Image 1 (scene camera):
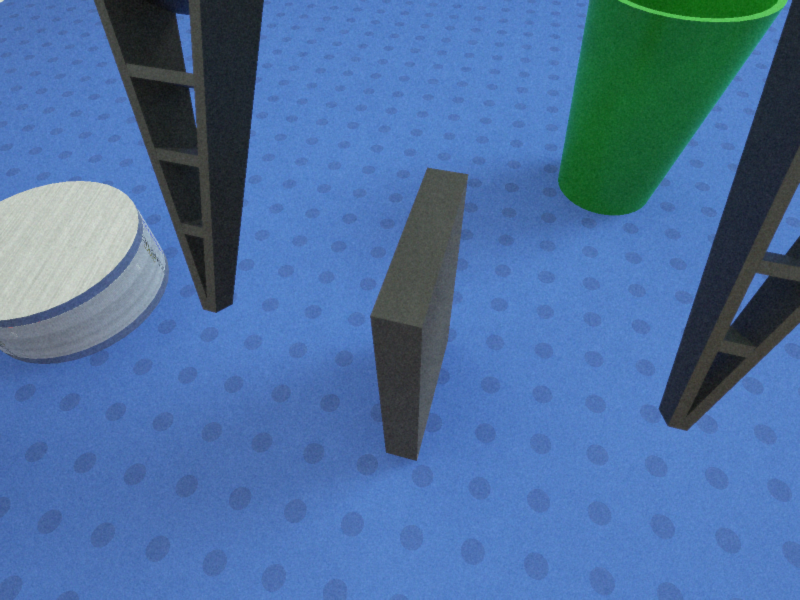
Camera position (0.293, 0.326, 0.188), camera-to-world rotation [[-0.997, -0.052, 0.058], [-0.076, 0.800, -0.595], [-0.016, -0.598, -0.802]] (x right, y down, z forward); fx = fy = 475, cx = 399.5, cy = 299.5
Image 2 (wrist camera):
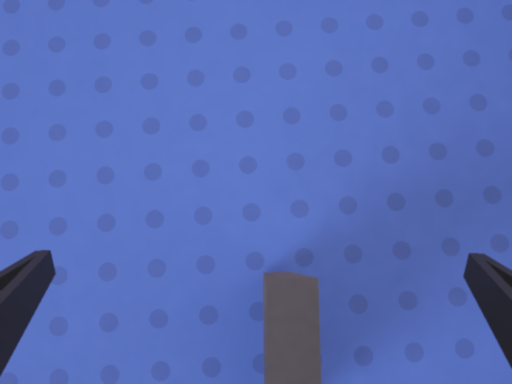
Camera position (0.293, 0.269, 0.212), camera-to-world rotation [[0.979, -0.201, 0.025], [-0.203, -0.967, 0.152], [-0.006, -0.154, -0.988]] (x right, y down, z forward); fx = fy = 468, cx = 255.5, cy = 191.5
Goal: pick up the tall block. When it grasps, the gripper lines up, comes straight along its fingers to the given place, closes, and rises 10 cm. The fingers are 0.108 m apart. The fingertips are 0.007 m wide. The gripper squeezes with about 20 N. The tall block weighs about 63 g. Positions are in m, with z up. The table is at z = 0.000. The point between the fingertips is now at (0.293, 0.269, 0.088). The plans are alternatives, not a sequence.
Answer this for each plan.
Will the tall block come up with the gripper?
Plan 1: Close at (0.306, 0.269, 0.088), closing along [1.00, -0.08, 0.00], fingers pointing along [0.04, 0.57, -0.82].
Yes.
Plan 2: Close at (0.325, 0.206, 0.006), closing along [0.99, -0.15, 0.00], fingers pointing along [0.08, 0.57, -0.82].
No.
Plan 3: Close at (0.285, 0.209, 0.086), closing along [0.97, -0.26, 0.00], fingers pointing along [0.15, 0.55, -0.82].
Yes.
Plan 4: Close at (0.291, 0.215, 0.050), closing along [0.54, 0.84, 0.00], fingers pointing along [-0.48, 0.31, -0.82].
No.
